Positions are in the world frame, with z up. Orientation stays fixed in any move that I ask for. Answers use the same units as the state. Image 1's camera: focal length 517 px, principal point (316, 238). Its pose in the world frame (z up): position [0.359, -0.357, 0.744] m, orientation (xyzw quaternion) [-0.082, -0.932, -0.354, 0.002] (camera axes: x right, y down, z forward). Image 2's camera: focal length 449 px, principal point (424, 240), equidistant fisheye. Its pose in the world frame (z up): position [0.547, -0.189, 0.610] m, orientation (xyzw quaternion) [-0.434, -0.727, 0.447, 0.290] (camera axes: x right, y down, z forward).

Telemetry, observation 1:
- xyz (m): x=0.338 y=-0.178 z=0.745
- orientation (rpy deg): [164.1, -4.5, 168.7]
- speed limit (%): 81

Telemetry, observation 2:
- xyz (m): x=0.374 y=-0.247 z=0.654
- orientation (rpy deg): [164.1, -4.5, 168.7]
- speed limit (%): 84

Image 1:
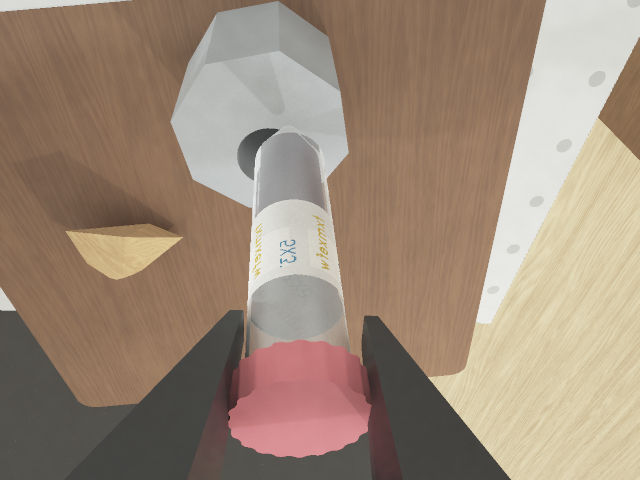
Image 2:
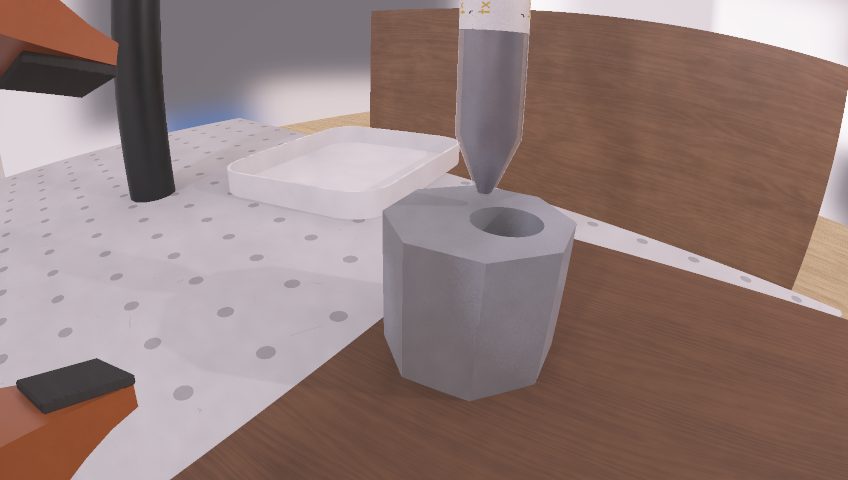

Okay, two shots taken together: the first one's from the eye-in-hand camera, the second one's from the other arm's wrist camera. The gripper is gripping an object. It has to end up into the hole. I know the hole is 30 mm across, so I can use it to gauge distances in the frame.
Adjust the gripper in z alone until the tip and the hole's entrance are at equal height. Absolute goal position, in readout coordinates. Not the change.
x=0.374 y=-0.247 z=0.649
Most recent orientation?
[164.1, -4.5, 168.7]
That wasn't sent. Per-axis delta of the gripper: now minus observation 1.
x=0.036 y=-0.069 z=-0.091
